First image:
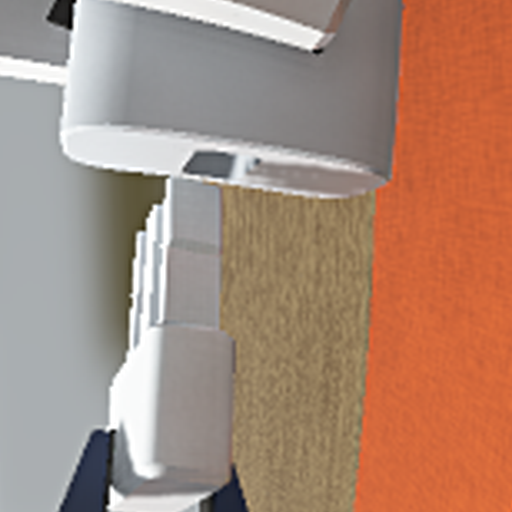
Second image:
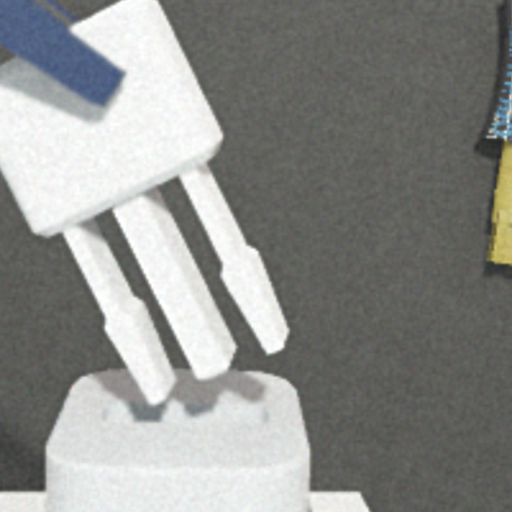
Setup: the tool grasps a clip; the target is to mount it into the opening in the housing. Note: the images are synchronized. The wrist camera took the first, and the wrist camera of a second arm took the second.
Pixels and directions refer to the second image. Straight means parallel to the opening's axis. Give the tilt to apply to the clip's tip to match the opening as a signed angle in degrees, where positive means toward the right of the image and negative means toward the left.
-27°

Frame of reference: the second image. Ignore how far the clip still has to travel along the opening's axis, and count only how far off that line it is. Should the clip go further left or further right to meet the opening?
left

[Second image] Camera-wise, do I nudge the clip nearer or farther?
farther

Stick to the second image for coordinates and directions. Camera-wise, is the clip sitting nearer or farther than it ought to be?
nearer
